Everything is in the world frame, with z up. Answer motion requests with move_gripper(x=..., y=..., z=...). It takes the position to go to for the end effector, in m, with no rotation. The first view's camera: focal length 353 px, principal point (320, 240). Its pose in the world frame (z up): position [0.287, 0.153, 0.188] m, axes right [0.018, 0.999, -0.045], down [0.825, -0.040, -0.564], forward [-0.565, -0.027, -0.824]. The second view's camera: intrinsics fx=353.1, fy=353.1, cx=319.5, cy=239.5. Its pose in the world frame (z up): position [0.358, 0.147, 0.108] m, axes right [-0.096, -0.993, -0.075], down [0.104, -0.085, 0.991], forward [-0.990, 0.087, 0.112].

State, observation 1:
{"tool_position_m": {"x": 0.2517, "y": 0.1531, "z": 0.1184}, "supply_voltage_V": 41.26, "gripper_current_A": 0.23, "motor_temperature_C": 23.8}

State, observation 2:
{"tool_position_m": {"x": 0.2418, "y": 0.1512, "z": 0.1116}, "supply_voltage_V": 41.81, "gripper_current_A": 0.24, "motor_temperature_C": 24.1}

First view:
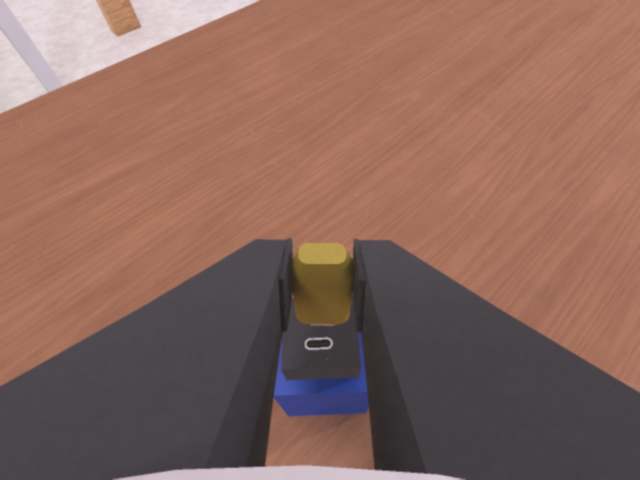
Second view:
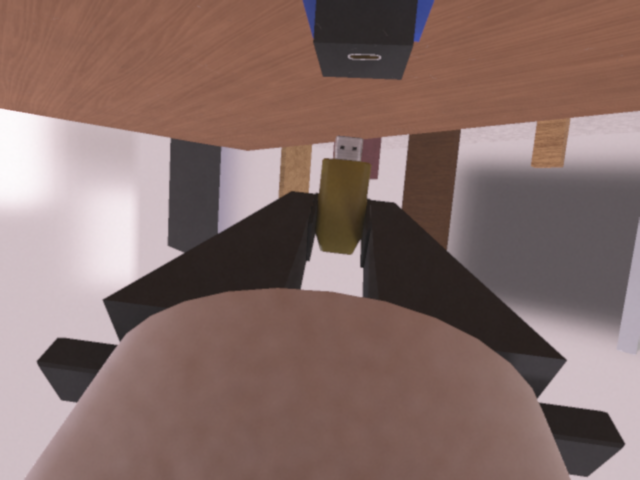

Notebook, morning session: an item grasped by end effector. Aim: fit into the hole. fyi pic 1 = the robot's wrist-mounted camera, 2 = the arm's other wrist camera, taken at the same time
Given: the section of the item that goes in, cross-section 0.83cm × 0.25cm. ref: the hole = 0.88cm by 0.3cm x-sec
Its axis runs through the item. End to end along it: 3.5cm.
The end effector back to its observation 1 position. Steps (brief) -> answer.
Now at {"x": 0.2418, "y": 0.1512, "z": 0.1116}
Move by {"x": 0.0099, "y": 0.0019, "z": 0.0068}
x: 0.2418 + 0.0099 = 0.2517
y: 0.1512 + 0.0019 = 0.1531
z: 0.1116 + 0.0068 = 0.1184
Answer: move_gripper(x=0.2517, y=0.1531, z=0.1184)
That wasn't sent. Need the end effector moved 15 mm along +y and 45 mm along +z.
move_gripper(x=0.2418, y=0.1662, z=0.1566)
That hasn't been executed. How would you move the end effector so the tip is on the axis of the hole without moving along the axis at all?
move_gripper(x=0.2405, y=0.1489, z=0.1116)
